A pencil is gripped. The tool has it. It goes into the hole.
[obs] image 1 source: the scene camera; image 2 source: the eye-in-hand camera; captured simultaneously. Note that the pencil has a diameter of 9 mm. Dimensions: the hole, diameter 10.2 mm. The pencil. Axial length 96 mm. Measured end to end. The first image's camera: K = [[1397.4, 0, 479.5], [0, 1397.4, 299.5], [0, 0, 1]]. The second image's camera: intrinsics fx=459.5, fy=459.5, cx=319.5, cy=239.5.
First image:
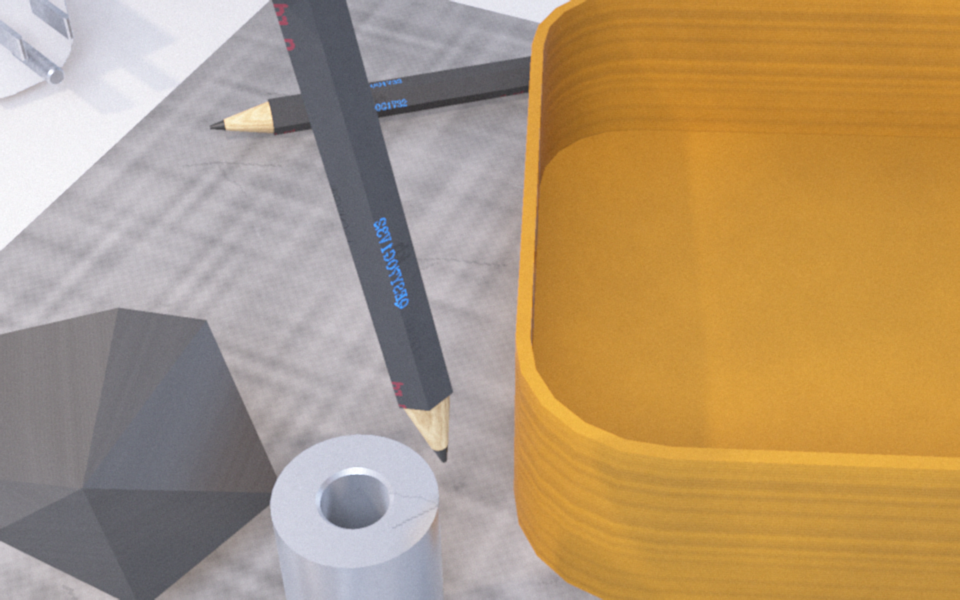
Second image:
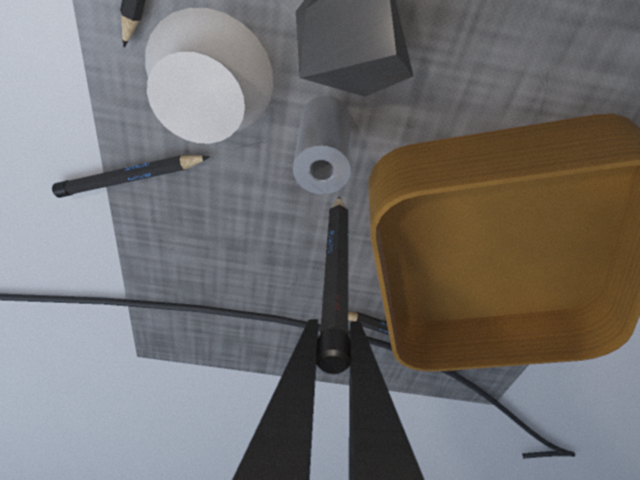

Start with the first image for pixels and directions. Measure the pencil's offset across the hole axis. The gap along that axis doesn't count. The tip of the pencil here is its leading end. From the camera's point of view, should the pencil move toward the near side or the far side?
Toward the near side.

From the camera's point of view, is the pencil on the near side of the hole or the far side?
The far side.

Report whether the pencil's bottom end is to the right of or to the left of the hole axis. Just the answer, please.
Right

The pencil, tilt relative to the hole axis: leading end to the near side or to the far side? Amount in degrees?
Near side, 4 degrees

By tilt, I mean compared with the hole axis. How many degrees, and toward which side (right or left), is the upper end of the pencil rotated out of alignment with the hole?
9° to the left

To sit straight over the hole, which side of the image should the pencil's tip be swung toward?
Left

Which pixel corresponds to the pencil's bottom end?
(444, 460)

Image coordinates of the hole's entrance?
(354, 498)

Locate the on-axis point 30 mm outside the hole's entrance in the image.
(338, 354)

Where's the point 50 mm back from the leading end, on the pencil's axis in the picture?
(364, 189)

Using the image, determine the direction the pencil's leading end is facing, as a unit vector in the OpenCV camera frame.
[0.18, 0.74, 0.65]

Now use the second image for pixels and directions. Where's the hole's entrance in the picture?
(321, 171)

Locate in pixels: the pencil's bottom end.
(339, 197)

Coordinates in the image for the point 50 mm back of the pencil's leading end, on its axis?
(336, 263)

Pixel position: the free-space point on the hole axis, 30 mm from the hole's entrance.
(317, 215)

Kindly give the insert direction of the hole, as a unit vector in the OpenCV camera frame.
[0.05, -0.67, 0.74]

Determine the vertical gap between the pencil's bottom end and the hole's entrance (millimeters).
3.1 mm

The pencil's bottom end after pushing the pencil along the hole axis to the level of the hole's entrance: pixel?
(339, 193)

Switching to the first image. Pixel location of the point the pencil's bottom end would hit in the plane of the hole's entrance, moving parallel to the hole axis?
(444, 474)

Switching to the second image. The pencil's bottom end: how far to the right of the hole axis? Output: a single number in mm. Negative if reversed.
8.1

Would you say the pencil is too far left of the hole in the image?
No

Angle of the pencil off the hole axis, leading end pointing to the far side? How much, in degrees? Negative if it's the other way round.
10
